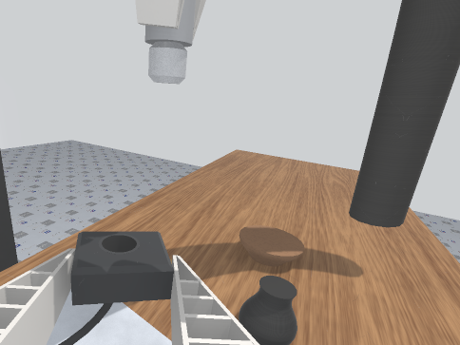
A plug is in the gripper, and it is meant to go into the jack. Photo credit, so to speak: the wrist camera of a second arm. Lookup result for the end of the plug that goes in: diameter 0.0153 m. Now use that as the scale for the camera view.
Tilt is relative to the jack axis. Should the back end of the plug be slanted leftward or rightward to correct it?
It should be slanted rightward.
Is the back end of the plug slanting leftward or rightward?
It slants leftward.
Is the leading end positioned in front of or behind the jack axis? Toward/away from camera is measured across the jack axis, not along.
behind
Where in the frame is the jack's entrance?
(119, 243)
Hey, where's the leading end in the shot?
(166, 82)
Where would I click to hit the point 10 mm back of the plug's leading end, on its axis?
(168, 55)
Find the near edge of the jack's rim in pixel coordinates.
(117, 252)
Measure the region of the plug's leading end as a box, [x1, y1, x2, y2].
[153, 82, 179, 83]
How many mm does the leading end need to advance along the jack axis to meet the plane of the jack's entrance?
70 mm
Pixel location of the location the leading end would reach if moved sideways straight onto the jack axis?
(124, 77)
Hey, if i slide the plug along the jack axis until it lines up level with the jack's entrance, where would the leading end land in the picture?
(153, 231)
